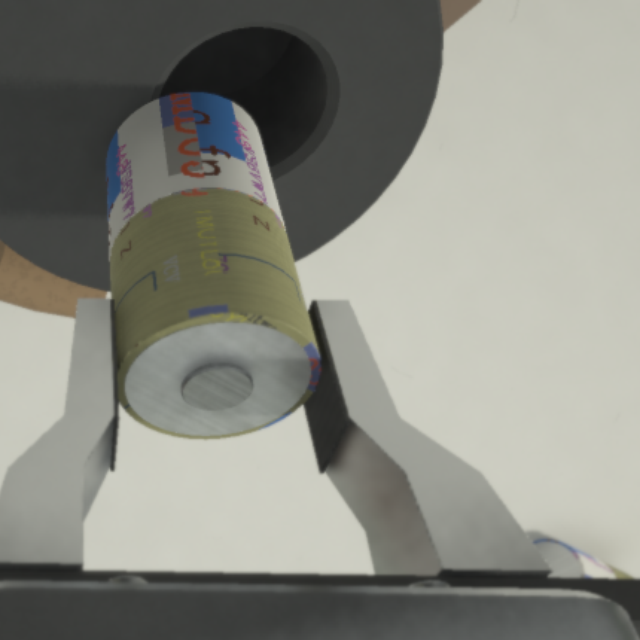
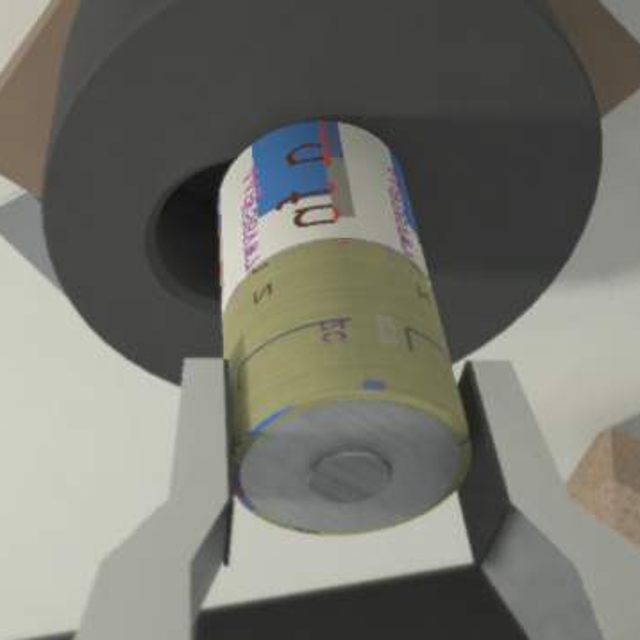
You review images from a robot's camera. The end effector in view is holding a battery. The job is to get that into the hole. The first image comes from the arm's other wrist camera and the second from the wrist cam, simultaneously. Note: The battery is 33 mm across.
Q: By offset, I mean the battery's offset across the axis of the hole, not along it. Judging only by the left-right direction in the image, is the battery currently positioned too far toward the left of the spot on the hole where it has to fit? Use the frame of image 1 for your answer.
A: Yes

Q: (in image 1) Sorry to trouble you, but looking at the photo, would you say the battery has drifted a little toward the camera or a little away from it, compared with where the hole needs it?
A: away

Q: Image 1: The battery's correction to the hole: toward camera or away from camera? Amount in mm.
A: Toward camera, 6.7 mm.
